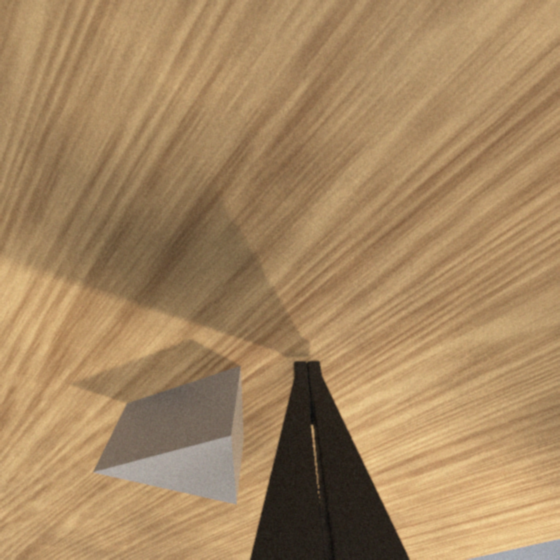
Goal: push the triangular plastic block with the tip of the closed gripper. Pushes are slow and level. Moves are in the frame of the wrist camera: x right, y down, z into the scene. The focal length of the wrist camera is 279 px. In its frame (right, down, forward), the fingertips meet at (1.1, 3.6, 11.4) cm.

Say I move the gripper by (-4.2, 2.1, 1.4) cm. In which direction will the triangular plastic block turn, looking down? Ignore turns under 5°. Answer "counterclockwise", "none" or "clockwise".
counterclockwise
